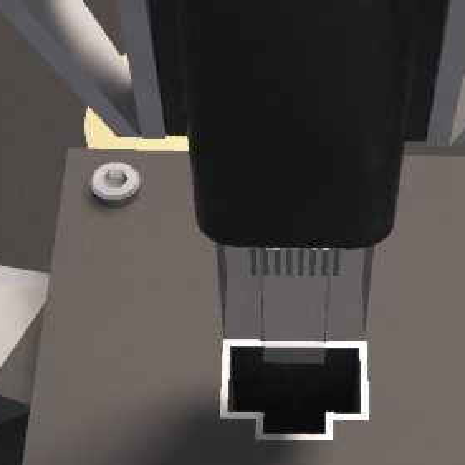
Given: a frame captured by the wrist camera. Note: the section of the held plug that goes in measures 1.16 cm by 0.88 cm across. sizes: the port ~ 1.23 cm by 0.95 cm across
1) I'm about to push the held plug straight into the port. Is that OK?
Yes. It's lined up and straight, so guide it straight in.
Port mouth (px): (294, 379)
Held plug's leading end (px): (294, 310)
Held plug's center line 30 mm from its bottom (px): (298, 19)
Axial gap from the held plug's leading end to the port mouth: 10.8 mm
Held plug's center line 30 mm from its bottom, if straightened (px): (297, 21)
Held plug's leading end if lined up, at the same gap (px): (295, 311)
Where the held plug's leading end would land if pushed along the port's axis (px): (293, 378)
